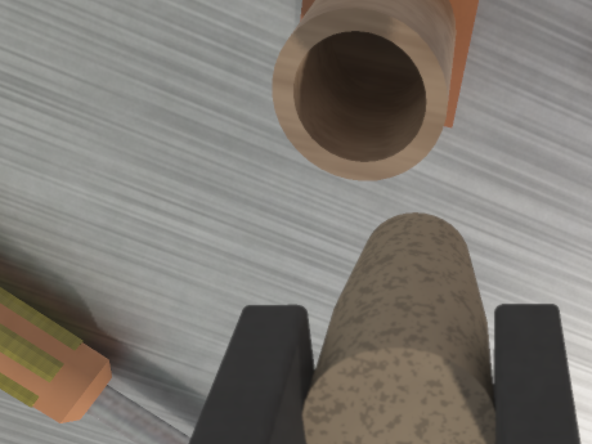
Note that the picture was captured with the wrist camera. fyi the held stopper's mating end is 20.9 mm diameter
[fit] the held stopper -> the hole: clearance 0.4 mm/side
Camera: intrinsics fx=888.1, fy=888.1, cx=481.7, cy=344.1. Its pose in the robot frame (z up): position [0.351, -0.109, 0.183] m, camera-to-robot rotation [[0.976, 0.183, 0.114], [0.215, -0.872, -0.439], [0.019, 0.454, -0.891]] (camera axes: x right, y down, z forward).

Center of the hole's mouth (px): (360,99)
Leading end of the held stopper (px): (417,260)
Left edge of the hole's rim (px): (294,80)
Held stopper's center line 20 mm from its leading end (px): (409,332)
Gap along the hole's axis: 23.4 mm
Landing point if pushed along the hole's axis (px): (426,196)
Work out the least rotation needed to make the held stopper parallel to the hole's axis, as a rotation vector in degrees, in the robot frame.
[0, -1, 0]
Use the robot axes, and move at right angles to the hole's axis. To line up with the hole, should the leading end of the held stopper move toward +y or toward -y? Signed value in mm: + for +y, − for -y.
14.4
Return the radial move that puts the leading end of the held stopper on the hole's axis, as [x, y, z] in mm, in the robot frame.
[-13.6, 14.4, 1.7]
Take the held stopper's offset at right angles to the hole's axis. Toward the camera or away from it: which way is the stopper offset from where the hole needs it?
Away
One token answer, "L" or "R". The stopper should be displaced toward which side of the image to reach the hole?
L
